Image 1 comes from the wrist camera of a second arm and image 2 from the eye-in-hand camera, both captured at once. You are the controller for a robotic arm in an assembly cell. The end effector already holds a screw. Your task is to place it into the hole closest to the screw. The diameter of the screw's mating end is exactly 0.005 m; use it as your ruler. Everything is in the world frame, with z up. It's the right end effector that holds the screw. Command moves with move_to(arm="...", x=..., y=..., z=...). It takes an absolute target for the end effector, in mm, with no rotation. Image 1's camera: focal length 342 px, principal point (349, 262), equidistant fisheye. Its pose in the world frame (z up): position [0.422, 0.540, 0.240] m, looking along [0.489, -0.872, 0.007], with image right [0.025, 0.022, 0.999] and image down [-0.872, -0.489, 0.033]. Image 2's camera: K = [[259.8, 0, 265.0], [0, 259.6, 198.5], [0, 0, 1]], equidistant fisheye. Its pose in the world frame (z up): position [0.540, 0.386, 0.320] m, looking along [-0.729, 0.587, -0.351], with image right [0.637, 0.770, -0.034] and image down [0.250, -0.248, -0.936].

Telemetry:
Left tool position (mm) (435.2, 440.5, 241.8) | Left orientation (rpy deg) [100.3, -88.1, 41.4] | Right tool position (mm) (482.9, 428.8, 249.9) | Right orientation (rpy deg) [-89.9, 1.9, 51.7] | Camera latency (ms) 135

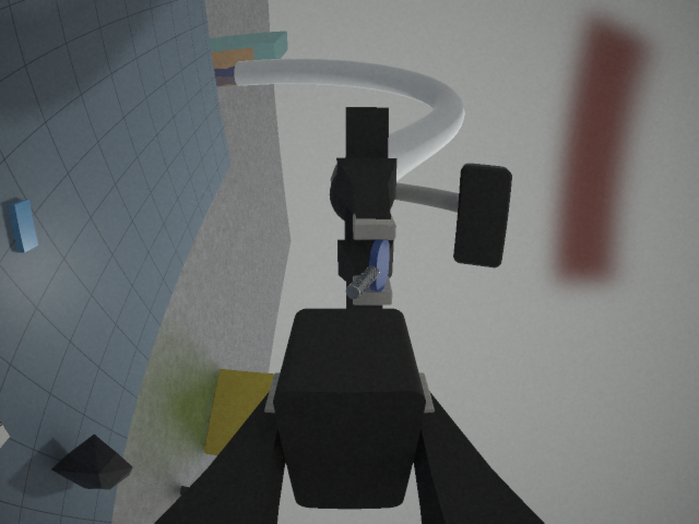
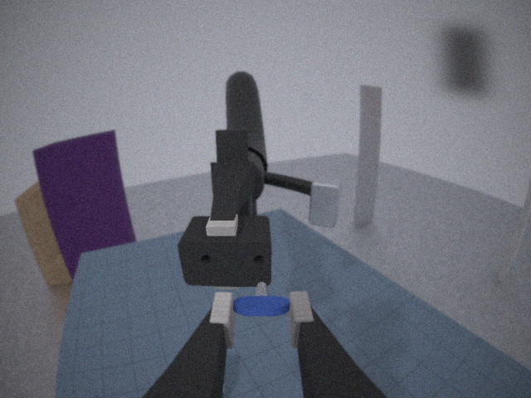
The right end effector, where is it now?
(482.9, 428.8, 249.9)
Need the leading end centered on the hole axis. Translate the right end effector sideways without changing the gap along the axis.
move_to(arm="right", x=482.2, y=427.8, z=252.8)
